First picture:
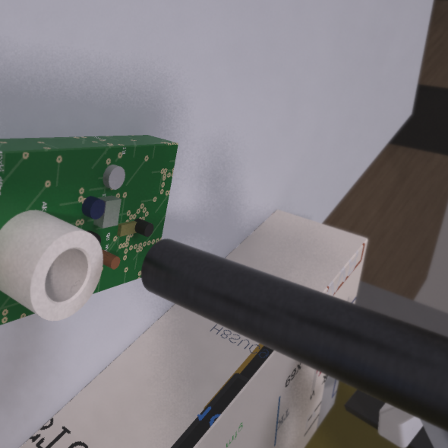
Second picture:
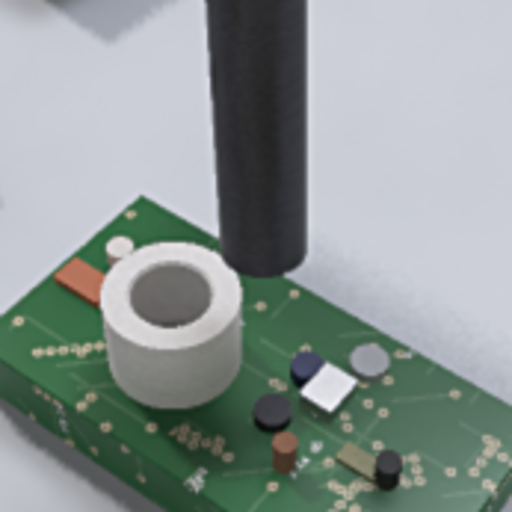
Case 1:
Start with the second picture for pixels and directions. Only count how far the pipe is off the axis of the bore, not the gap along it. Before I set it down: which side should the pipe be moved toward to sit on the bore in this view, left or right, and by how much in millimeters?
Left, 14.6 millimeters

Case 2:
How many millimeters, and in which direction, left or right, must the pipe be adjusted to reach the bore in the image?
14.6 mm, left

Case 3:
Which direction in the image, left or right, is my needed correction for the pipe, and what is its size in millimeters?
Left, 14.6 mm

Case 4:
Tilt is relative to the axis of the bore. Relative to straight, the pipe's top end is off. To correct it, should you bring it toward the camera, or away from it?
toward

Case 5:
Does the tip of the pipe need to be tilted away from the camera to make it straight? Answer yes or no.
yes

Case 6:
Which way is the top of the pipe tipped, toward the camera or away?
away

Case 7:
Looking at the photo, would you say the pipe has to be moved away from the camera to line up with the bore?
Yes

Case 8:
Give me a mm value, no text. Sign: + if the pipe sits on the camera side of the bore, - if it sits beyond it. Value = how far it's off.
5.0

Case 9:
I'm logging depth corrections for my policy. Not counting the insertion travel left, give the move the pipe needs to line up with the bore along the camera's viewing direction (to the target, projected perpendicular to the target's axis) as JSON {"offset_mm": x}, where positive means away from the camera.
{"offset_mm": 5.0}
